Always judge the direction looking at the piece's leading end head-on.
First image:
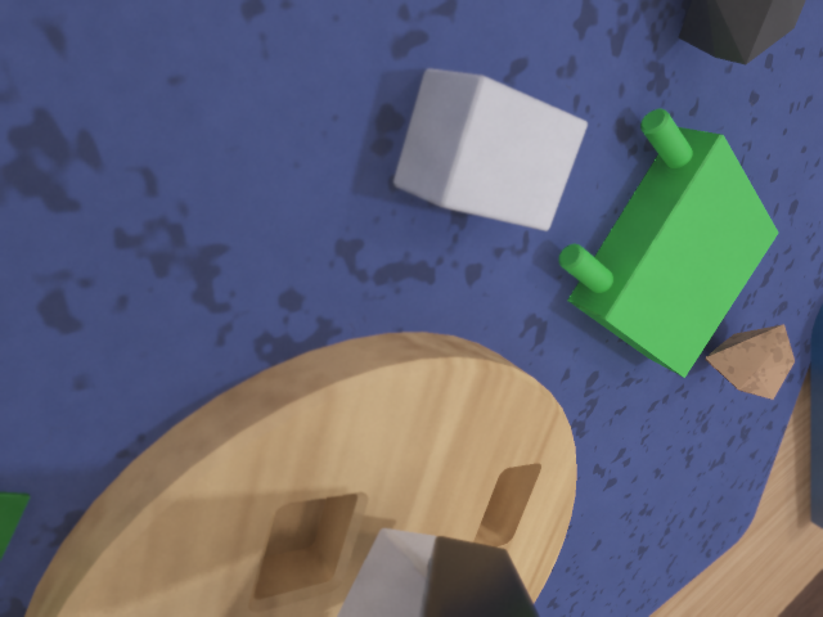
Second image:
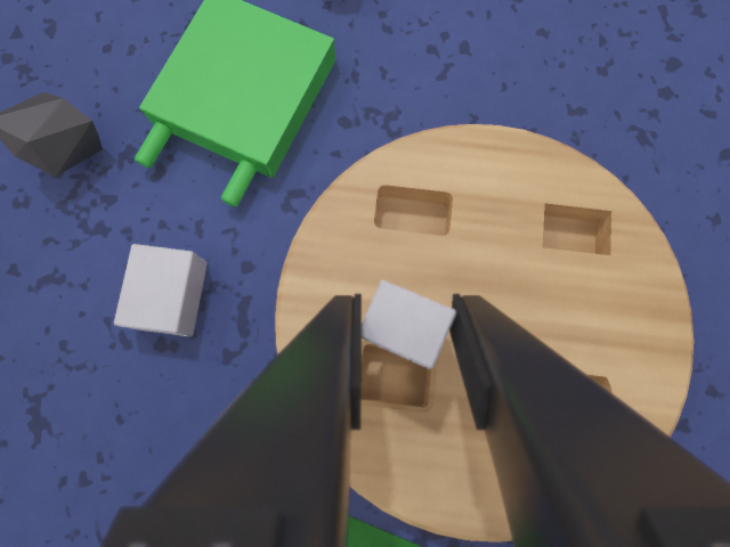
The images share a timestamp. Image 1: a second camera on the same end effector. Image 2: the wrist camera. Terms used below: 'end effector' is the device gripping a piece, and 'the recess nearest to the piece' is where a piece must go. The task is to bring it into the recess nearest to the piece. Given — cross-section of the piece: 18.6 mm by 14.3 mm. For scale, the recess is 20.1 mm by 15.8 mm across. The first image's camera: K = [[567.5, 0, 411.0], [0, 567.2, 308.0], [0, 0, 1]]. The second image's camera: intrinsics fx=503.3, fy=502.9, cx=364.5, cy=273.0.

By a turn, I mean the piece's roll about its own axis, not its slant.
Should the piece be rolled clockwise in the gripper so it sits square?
Yes
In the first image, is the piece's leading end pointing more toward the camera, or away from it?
Away
